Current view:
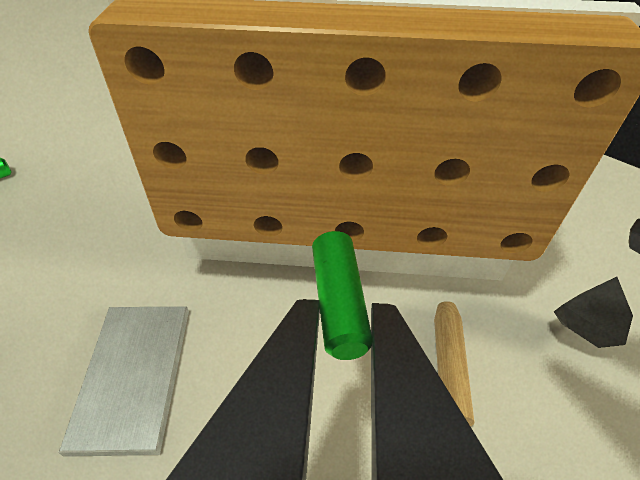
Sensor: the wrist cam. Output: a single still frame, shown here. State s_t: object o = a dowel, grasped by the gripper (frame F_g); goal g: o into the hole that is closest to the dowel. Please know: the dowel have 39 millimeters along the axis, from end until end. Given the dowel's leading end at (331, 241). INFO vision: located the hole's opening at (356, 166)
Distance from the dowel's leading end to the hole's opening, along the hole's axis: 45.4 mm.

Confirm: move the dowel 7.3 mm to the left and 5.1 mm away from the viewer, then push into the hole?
No. That move goes the wrong way. Swing the dowel's back end 10° to the left, pivoting on its tip. Move the dowel 7.3 mm to the right and 5.1 mm away from the viewer. Then push it straight in.
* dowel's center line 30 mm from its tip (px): (344, 321)
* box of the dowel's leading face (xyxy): [316, 231, 346, 251]
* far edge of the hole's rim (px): (355, 179)
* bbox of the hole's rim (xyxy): [339, 152, 373, 179]
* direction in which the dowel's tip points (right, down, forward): [-0.09, -0.74, 0.66]
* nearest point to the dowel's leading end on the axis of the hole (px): (353, 252)
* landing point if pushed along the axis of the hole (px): (338, 155)
